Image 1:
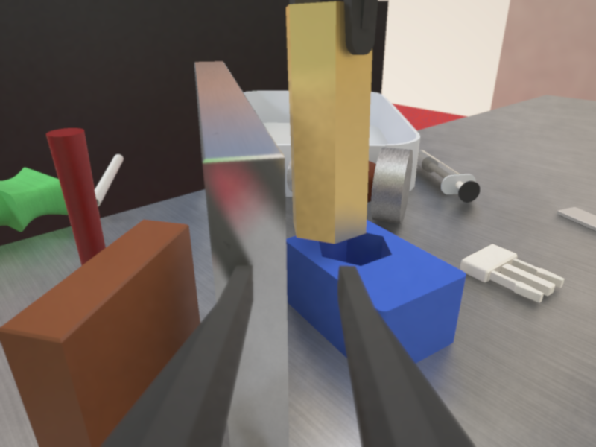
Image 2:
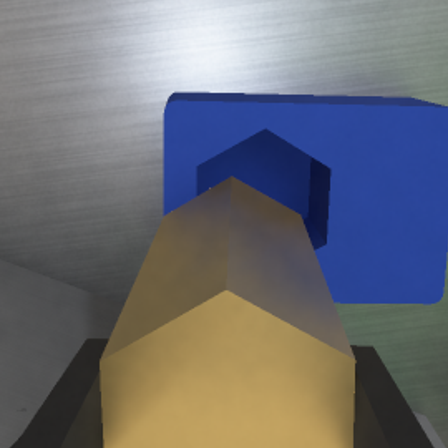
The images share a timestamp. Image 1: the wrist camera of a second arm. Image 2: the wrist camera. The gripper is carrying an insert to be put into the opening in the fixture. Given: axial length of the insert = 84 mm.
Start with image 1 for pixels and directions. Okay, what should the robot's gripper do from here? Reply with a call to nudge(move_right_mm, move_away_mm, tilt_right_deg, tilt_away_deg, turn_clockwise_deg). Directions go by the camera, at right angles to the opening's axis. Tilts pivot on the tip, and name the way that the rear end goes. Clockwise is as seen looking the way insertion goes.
nudge(11.0, 0.3, 2, -3, 2)
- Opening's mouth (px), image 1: [353, 245]
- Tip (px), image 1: [328, 227]
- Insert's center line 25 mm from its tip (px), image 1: [328, 169]
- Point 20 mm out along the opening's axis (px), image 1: [356, 202]
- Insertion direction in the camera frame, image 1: [0.00, 0.90, 0.43]
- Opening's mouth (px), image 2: [262, 205]
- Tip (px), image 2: [232, 253]
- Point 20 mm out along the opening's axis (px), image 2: [271, 225]
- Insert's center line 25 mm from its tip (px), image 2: [231, 286]
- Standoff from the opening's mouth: 8.4 mm
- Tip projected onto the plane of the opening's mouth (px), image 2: [230, 244]
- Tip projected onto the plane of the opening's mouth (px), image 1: [327, 244]
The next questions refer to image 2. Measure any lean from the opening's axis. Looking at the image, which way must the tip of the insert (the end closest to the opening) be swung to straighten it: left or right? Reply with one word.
left
